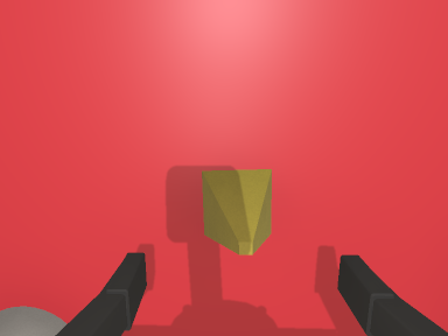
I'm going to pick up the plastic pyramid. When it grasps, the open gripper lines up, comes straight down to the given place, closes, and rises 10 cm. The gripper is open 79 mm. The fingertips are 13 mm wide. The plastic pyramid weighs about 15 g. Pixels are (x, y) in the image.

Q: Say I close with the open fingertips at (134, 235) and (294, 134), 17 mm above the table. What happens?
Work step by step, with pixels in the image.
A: Way in: clear.
The fingers overlap it by 7 mm from their tips.
They meet a corner or a slope.
That's too steep for friction to hold.
Answer: It slips out as the fingers close.
